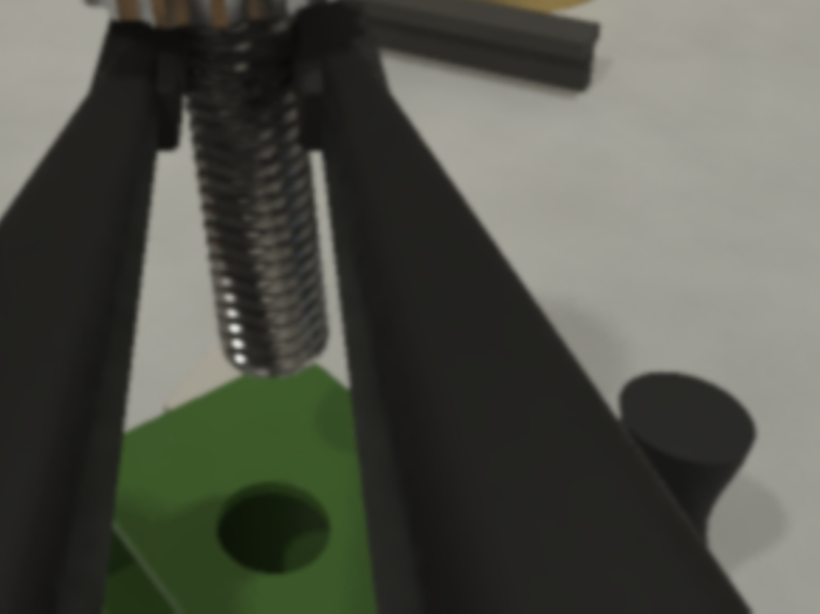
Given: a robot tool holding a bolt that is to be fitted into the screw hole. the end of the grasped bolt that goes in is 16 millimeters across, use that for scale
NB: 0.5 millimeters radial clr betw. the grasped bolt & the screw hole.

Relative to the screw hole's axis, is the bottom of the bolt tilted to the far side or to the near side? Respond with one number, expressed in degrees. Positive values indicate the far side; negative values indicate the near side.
+3

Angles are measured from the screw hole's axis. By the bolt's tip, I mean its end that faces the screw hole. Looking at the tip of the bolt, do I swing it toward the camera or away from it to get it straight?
Toward

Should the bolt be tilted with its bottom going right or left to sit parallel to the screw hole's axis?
left

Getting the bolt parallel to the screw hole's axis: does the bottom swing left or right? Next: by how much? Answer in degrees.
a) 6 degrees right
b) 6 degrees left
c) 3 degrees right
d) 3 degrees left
b

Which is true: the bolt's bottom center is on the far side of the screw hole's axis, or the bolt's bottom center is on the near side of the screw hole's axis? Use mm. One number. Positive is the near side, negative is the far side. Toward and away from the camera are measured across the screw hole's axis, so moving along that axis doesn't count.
-3

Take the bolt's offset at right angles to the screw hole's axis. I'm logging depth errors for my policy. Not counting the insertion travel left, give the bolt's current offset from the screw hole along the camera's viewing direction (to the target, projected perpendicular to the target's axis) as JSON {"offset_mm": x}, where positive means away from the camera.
{"offset_mm": 3}
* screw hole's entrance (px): (273, 525)
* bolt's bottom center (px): (275, 341)
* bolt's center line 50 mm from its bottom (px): (236, 21)
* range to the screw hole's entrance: 18.8 cm
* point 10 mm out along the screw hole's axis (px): (273, 471)
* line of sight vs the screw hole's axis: 44 degrees

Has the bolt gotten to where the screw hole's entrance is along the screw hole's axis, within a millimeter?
no
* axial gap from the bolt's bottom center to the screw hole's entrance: 30 mm
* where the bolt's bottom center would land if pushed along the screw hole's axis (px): (273, 511)
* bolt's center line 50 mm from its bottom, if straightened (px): (279, 13)
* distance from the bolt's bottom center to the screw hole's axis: 3 mm
